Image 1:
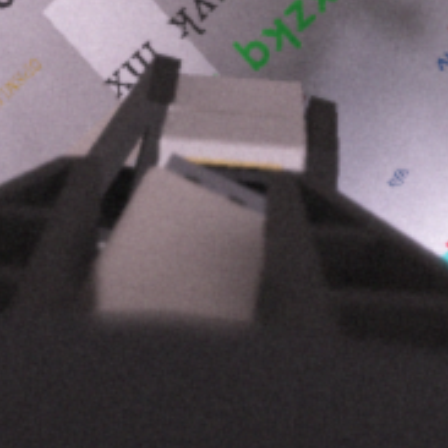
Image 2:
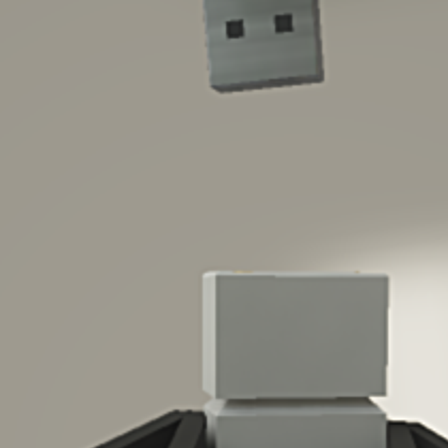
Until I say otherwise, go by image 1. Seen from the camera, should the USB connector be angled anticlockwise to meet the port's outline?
Yes
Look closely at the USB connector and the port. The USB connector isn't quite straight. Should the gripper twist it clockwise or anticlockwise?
anticlockwise
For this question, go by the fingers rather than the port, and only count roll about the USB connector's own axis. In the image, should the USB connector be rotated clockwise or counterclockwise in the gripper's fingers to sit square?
counterclockwise
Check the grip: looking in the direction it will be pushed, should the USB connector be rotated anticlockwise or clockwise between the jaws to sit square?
It should be rotated anticlockwise between the jaws.
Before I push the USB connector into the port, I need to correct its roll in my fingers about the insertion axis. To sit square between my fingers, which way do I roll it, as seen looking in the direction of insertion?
Counterclockwise
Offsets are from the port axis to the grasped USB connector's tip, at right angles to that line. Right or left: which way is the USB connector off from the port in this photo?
It's off to the left.
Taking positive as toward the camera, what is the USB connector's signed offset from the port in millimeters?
+5.3 mm
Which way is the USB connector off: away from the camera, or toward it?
toward
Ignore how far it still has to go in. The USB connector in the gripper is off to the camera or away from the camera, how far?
To the camera, 5.3 mm.
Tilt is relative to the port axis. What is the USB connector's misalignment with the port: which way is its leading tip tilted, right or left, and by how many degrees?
Right, 5 degrees
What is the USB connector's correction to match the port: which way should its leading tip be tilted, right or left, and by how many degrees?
Left, 5 degrees
